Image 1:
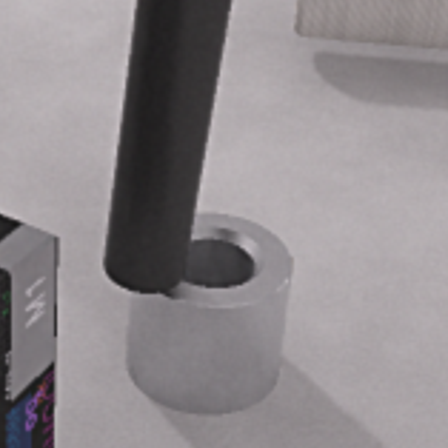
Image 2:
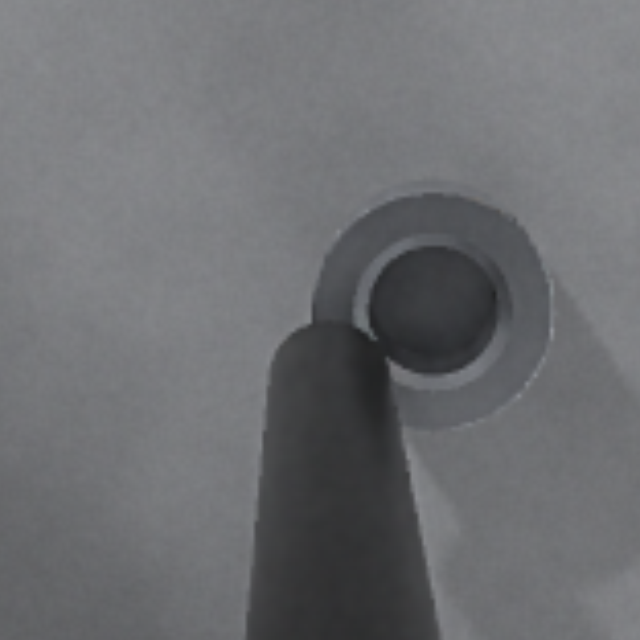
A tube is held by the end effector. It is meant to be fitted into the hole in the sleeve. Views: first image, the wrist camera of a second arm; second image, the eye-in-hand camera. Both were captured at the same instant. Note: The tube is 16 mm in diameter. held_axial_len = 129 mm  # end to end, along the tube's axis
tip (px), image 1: (144, 265)
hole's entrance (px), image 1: (212, 256)
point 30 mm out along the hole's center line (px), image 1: (224, 126)
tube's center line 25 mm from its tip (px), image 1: (159, 162)
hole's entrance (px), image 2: (433, 312)
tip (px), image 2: (329, 380)
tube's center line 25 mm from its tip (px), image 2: (332, 436)
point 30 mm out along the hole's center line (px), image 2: (435, 348)
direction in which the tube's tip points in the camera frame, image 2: [-0.07, -0.27, 0.96]
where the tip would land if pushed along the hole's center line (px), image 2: (330, 376)
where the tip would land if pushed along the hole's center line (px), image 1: (143, 278)
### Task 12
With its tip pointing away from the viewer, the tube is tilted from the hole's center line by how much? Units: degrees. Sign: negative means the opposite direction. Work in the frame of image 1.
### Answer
+5
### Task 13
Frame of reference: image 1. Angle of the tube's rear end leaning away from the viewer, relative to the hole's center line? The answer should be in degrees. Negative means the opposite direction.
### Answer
-5
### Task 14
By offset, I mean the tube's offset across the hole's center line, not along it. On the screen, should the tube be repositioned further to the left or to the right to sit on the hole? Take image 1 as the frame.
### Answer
It should be repositioned further to the right.
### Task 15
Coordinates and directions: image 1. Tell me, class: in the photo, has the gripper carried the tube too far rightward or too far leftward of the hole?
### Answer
It has carried it too far leftward.
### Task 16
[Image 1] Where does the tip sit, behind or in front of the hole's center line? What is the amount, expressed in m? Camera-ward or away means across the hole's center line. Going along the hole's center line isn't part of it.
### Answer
in front, 0.009 m
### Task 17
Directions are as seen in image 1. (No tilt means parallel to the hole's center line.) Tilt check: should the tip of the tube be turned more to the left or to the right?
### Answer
right
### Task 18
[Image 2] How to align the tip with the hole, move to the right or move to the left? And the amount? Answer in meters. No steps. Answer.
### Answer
right, 0.014 m
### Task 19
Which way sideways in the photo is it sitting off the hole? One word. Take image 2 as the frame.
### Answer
left
